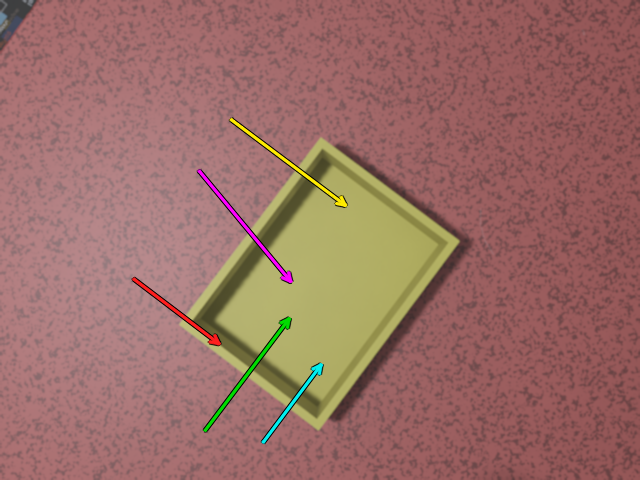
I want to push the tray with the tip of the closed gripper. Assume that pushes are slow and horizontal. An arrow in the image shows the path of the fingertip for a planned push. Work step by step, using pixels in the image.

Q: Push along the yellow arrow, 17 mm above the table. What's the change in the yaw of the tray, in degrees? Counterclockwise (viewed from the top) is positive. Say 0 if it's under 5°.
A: Center of mass: [319, 281]
Path: [231, 119] to [345, 205]
Looking along the push, its line passes 41 mm left of the center of mass.
Pushing on the left turns it clockwise.
Answer: -20
